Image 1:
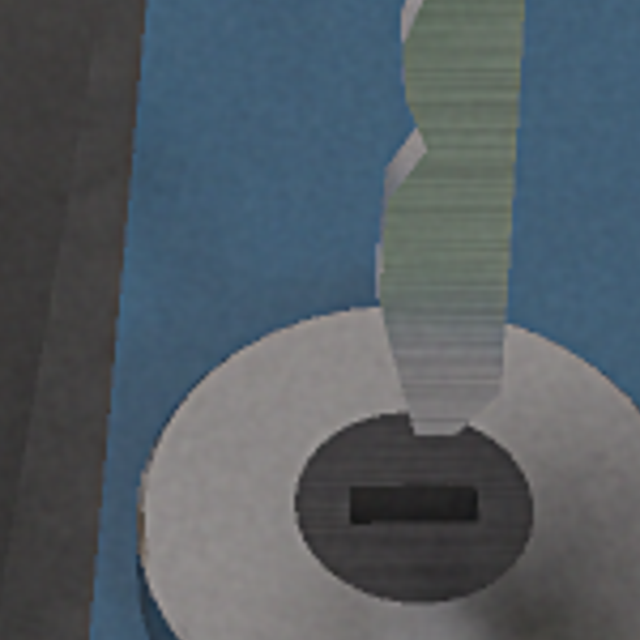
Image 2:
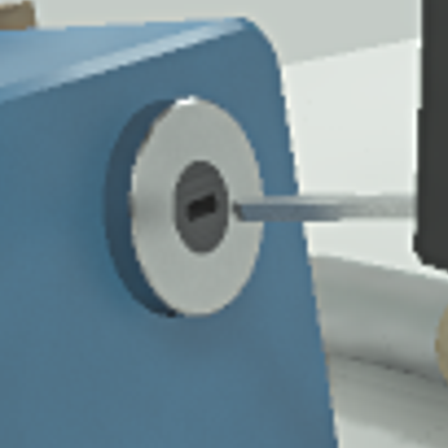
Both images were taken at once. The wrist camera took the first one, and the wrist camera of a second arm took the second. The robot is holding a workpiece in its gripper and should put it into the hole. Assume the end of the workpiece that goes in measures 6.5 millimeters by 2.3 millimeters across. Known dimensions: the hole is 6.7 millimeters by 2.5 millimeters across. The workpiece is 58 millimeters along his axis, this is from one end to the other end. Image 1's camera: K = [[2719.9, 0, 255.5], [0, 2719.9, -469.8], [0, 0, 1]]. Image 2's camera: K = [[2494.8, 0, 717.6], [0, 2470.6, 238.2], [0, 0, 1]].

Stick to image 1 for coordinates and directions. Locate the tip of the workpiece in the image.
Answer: x=433, y=418

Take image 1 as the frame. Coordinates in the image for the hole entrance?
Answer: x=414, y=504

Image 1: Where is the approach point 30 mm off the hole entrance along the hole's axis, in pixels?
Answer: x=431, y=57

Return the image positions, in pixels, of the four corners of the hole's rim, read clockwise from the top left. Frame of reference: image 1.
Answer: x=348, y=486, x=476, y=484, x=480, y=522, x=351, y=524

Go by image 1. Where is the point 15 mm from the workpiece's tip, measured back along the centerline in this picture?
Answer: x=443, y=196

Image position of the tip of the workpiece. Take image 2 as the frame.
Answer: x=237, y=208

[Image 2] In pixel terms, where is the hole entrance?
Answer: x=201, y=207

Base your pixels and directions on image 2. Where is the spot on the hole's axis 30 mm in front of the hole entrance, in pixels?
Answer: x=396, y=203

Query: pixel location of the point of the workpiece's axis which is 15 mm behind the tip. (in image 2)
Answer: x=335, y=206

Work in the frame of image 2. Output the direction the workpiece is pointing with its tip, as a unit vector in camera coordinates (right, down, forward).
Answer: [-0.91, 0.01, 0.41]

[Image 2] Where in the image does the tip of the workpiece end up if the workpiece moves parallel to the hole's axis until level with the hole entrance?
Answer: x=198, y=209

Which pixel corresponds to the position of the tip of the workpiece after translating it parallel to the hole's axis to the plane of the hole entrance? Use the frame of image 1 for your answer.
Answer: x=429, y=503

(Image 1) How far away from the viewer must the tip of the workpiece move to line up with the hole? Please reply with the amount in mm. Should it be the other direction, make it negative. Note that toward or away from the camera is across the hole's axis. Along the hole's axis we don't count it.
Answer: 0

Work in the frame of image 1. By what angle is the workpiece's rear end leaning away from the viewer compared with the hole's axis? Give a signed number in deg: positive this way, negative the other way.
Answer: 0.0

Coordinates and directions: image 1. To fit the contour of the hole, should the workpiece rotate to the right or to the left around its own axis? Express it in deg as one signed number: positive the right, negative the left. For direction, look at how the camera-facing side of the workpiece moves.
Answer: 1.0

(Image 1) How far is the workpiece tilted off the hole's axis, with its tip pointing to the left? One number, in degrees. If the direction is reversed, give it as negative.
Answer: 0.0

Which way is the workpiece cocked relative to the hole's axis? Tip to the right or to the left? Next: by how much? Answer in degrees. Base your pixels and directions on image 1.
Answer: 0.0°

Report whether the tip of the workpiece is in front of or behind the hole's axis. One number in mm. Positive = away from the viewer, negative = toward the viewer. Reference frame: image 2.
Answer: -1
